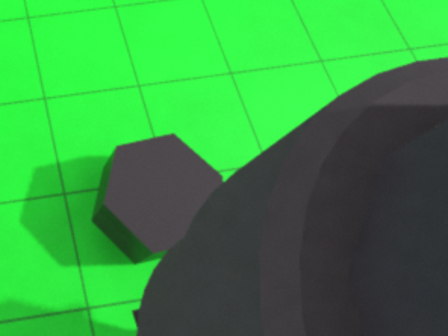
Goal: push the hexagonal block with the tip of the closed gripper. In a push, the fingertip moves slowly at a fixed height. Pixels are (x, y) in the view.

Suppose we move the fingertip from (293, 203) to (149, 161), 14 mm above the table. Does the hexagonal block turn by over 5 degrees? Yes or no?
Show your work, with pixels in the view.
In the view, it goes mostly left.
The center of mass is at (153, 199).
The push's line passes above the center of mass.
Pushing left, above the center of mass, turns it counterclockwise.
Answer: Yes
